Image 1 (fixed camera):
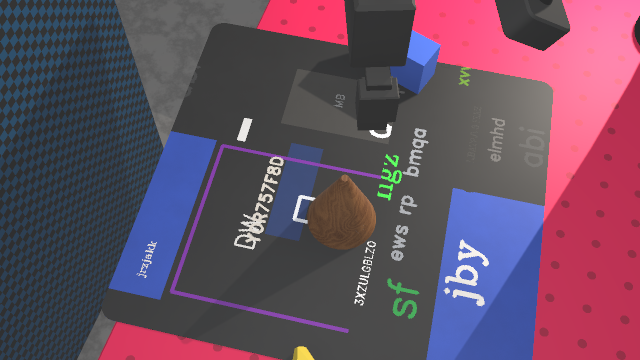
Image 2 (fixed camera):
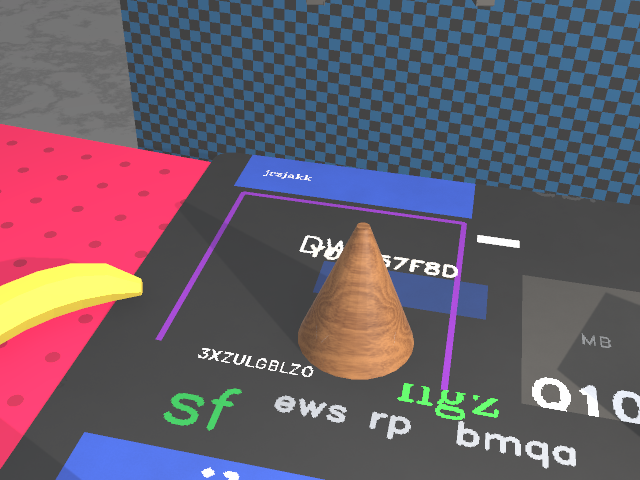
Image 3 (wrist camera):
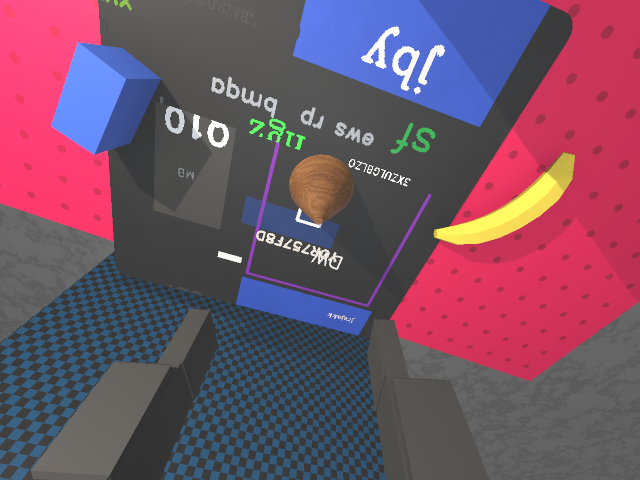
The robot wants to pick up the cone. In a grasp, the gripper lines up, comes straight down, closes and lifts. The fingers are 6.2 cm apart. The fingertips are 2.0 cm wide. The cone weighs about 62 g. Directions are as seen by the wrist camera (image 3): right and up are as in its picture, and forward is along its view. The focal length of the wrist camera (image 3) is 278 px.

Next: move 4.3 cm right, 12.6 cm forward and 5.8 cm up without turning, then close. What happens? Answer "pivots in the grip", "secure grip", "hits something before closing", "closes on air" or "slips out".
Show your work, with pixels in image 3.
Open fingertips: (321, 212) and (393, 216)
Their height above the table: 6.1 cm
Way in: a finger hits the cone at (319, 217).
Answer: hits something before closing
